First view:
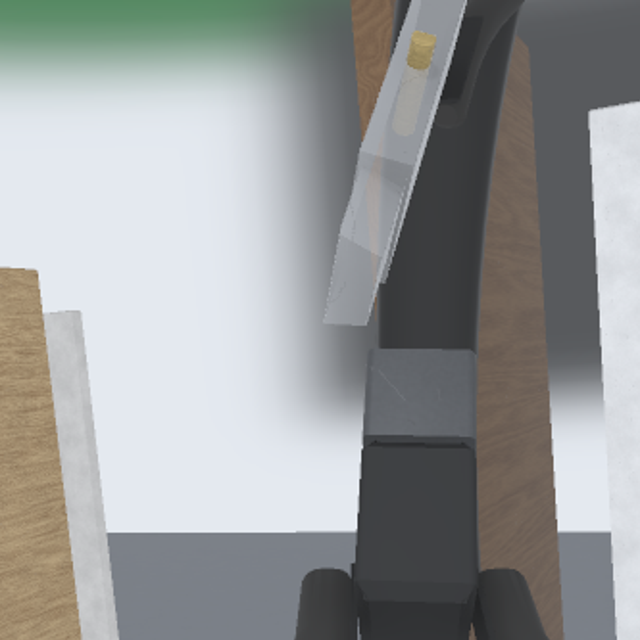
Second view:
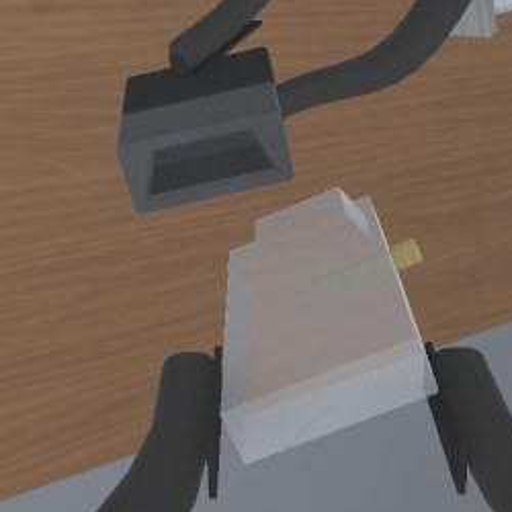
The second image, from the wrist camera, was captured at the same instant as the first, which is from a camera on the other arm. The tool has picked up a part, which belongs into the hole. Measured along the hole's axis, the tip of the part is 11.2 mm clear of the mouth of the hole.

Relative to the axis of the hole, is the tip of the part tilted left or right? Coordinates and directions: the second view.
Right
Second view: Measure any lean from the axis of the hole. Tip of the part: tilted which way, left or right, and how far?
2° to the right
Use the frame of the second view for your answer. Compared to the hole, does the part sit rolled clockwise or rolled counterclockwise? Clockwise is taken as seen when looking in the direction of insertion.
Counterclockwise
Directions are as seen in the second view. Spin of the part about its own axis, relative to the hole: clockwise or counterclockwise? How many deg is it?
Counterclockwise, 11°
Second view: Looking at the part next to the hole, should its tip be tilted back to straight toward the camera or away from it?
Its tip should be tilted back toward the camera.
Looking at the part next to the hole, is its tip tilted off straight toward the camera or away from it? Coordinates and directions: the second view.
Its tip is tilted off away from the camera.
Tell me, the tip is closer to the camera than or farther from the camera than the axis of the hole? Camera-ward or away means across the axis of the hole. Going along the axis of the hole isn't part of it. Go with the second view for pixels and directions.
Farther
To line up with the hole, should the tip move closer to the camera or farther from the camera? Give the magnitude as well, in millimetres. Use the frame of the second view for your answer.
Closer, 8.7 mm
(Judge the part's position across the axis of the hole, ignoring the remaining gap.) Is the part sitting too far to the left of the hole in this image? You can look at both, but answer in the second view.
No
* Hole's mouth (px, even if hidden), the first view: (419, 411)
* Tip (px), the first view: (352, 287)
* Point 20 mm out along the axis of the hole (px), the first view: (422, 312)
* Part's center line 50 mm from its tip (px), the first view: (420, 74)
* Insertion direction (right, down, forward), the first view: [-0.05, 0.87, -0.49]
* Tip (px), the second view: (303, 218)
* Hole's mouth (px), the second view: (206, 163)
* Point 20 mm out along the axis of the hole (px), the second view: (208, 211)
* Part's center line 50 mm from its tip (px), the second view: (318, 327)
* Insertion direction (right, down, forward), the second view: [-0.06, -0.50, 0.86]
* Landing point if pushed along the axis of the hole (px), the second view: (298, 191)
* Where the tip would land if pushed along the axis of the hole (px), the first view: (348, 347)
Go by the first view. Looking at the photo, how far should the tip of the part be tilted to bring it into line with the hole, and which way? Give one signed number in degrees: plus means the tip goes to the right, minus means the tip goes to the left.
11°
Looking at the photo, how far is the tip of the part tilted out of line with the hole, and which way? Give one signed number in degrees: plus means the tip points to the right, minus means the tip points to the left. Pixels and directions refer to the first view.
-11°
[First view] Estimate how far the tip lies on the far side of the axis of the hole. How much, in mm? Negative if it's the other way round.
-15.9
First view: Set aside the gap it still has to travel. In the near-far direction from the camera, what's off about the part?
It's too near the camera.
